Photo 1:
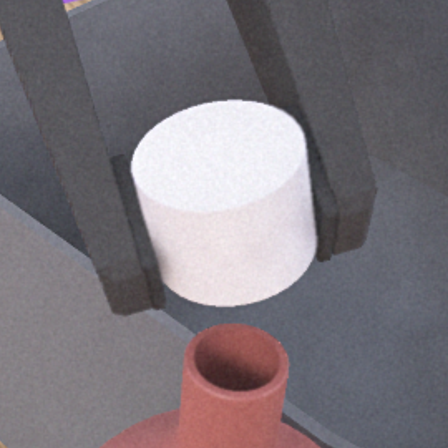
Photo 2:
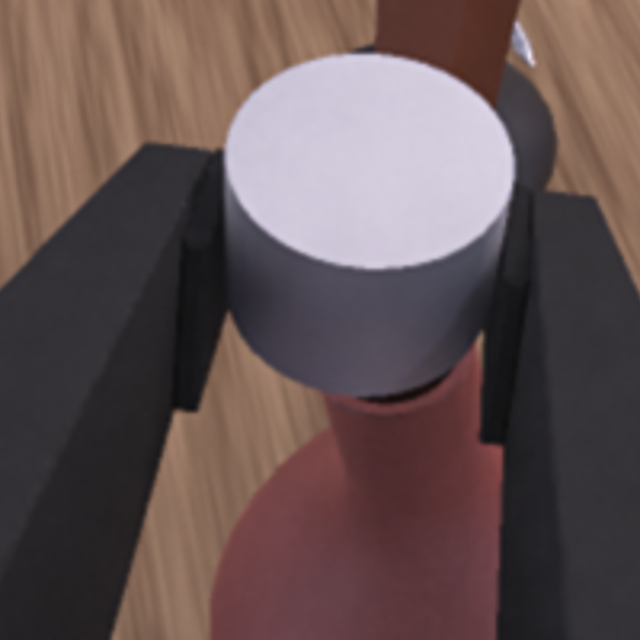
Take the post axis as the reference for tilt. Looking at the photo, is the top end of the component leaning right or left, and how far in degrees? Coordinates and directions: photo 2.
Right, 11.7°

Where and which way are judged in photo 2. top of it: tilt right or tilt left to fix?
left

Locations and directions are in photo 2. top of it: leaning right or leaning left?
right

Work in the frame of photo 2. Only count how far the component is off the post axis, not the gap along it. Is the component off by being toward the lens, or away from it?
Toward the lens, 4.6 mm.

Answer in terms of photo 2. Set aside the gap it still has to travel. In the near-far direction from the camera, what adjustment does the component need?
Move it farther from the camera.

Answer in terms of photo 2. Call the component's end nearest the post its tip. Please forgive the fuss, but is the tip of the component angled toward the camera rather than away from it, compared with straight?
No

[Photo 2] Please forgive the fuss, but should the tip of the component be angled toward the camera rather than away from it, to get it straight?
Yes

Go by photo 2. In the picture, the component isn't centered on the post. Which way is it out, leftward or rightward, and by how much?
Leftward, 1.4 mm
